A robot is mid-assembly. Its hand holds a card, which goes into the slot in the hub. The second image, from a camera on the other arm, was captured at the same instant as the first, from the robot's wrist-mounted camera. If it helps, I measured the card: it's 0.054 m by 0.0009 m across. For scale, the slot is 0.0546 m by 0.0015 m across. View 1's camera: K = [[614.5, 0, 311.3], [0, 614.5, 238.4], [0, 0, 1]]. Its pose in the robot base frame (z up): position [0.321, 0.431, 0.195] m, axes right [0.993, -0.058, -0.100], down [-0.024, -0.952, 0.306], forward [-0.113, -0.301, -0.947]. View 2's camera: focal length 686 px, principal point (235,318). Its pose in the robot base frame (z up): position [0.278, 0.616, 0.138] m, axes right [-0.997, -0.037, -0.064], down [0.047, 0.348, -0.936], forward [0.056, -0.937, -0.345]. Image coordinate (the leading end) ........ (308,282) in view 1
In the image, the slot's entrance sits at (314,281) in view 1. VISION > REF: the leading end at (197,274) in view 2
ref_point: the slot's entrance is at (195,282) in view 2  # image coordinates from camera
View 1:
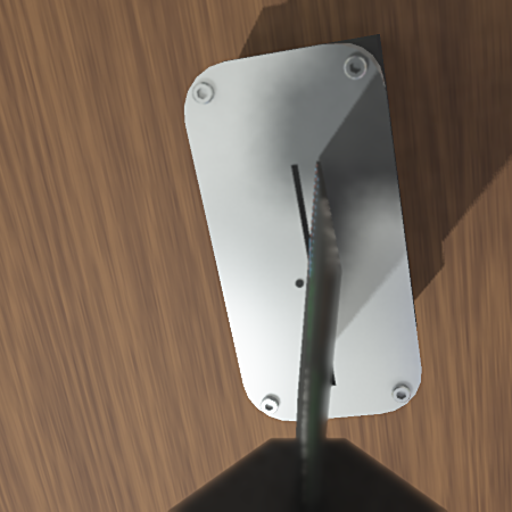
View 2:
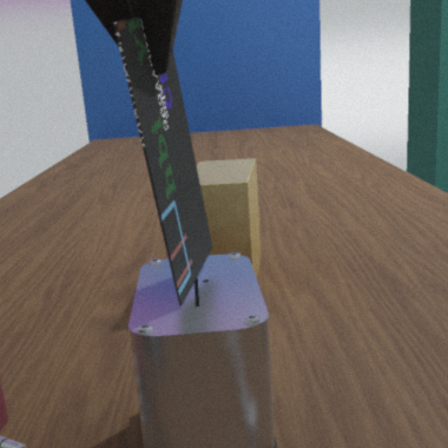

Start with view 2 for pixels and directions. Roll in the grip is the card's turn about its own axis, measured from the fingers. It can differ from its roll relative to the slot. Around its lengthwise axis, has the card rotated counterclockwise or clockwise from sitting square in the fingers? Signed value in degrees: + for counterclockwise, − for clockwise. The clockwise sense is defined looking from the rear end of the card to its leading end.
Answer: -4
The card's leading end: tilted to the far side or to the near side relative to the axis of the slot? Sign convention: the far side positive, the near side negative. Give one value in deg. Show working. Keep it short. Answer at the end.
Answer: If it were straight, the card would be seen about 74° from end-on
It's seen about 70° from end-on
Its rear end leans 74 - 70 = 4° to the near side, so its leading end points to the far side
Answer: 4
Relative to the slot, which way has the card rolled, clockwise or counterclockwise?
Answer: clockwise
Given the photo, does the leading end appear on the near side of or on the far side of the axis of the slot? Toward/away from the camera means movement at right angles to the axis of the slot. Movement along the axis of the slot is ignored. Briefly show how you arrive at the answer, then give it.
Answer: View 2: leading end at (197,274), slot at (195,282)
View 1: leading end at (308,282), slot at (314,281)
Let g be the gap along the axis, d the offset away from view 2's camera, and s the offset to the right in view 2
s ≈ 0.9 mm
In view 2 it looks 2.8 mm out along the axis: 0.96 g + 0.29 d = 2.8
In view 1 it looks 0.6 mm out along the axis: 0.38 g + 0.85 d + 0.36 s = 0.6
Solving: g = 3.3 mm, d = -1.1 mm
Answer: near side
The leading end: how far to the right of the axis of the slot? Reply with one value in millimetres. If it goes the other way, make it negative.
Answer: 0.9
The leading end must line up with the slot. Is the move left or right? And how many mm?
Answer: 0.9 mm left
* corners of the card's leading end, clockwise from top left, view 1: (315,167), (319,167), (301,387), (297,387)
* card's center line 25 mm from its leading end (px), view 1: (308,321)
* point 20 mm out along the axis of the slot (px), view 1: (305,318)
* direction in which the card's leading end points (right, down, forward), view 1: [0.00, -0.22, 0.98]
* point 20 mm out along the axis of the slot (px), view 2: (191,228)
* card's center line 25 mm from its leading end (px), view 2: (183,207)
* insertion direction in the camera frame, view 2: [0.06, 0.94, 0.35]
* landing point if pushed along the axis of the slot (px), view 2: (198,283)
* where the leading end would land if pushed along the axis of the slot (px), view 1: (309,276)
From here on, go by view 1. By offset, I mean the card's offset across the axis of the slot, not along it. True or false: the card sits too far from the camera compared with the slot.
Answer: False
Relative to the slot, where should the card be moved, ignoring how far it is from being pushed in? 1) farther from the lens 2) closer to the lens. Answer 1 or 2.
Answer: 1
